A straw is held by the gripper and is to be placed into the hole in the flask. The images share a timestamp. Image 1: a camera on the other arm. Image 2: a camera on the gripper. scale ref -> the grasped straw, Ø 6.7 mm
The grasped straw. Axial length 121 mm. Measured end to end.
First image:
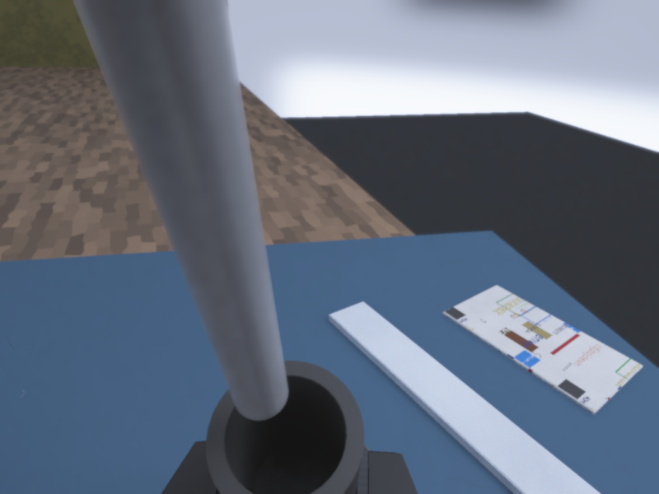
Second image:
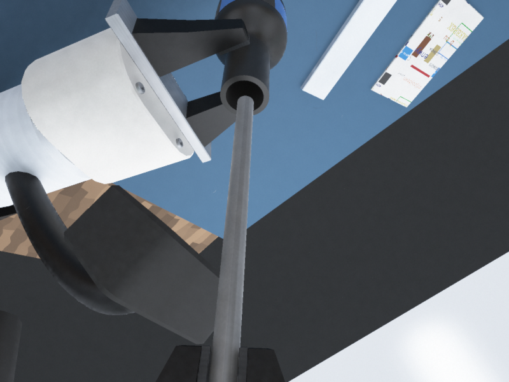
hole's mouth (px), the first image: (285, 432)
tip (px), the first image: (261, 393)
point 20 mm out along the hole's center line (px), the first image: (271, 362)
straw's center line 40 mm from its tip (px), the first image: (179, 93)
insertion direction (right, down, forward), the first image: [0.00, 0.66, 0.75]
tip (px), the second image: (245, 102)
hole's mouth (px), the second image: (244, 96)
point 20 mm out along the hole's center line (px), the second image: (242, 128)
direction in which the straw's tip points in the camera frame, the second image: [0.03, -0.79, 0.61]
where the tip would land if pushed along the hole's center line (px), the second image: (246, 90)
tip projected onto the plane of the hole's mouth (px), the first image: (267, 417)
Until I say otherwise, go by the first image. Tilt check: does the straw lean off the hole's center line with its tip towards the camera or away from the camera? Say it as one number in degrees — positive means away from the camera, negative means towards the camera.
0
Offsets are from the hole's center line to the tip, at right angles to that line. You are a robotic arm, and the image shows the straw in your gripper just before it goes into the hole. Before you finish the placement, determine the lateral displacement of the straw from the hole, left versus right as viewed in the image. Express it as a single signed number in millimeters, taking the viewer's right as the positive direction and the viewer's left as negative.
-2 mm
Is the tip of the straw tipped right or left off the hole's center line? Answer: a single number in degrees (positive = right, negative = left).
0
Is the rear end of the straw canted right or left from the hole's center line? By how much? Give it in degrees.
0°
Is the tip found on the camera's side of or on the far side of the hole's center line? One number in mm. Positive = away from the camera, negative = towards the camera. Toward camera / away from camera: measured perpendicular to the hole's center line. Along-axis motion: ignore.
3
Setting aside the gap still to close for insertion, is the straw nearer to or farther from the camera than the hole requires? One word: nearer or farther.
farther
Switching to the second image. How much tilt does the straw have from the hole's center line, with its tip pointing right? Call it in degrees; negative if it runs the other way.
0
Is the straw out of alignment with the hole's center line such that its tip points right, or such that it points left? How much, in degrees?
0°
